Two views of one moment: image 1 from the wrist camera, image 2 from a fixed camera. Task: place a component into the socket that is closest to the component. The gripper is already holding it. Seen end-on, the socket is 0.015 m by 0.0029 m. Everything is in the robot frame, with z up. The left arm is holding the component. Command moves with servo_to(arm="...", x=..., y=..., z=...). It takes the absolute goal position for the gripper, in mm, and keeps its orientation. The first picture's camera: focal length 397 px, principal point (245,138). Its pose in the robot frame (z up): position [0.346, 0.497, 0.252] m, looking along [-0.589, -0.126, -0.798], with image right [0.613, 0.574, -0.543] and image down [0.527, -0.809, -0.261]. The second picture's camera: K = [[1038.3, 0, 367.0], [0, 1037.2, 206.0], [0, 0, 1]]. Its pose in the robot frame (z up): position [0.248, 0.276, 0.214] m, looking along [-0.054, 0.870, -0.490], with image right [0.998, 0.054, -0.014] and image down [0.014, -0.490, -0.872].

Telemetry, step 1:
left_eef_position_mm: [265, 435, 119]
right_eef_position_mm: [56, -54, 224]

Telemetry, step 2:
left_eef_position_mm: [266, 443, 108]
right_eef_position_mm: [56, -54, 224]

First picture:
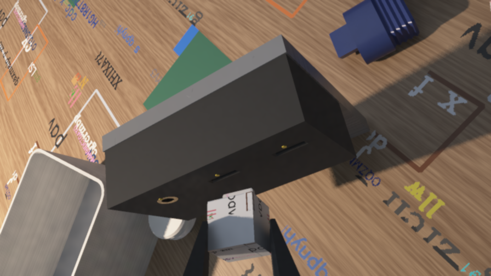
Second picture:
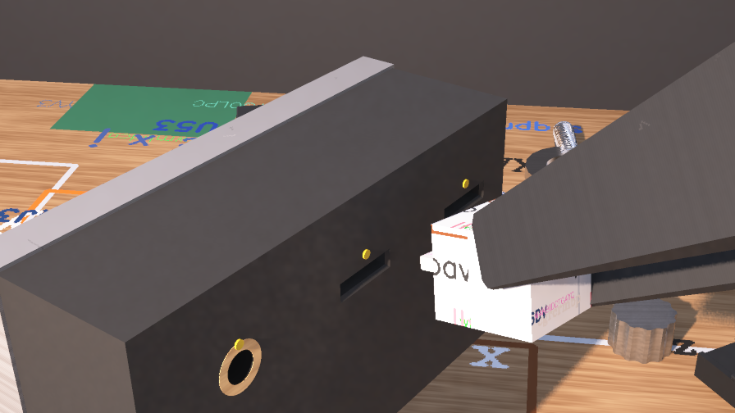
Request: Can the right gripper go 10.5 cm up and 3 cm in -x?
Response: servo_to(arm="right", x=26, y=-54, z=329)
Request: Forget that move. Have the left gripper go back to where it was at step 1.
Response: servo_to(arm="left", x=265, y=435, z=119)
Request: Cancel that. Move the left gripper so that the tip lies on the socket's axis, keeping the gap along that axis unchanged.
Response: servo_to(arm="left", x=261, y=435, z=103)
